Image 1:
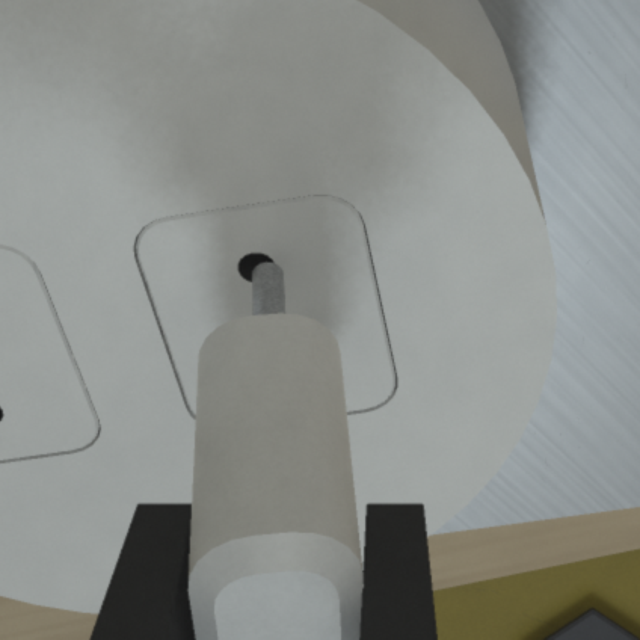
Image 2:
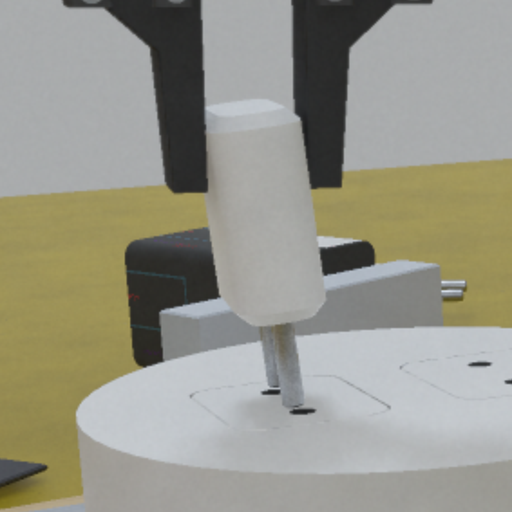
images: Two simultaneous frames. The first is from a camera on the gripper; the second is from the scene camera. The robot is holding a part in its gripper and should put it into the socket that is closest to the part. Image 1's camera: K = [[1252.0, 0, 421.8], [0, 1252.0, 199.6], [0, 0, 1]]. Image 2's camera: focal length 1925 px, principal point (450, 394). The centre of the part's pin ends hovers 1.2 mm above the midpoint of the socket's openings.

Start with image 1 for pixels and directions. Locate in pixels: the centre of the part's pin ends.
(272, 326)
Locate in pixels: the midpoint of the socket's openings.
(271, 320)
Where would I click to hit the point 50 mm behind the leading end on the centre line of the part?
(281, 616)
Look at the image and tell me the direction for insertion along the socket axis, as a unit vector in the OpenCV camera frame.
[-0.04, -0.55, 0.83]
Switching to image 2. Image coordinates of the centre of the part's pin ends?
(286, 395)
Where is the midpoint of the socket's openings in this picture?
(287, 401)
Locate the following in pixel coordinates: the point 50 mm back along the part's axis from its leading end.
(248, 144)
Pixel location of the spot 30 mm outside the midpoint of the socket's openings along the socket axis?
(277, 251)
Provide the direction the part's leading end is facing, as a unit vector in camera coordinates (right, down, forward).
[0.12, 0.96, 0.24]
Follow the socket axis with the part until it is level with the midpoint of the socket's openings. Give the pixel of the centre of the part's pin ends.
(286, 401)
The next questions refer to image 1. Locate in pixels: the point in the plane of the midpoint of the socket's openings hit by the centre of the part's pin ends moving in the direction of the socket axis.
(272, 320)
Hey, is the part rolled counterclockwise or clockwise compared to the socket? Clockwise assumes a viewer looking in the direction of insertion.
clockwise
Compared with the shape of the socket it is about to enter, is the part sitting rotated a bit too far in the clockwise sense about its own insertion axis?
Yes
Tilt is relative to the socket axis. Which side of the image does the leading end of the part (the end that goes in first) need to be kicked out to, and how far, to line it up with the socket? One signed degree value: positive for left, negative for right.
-4°
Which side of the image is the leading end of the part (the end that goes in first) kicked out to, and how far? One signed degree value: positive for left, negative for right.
4°
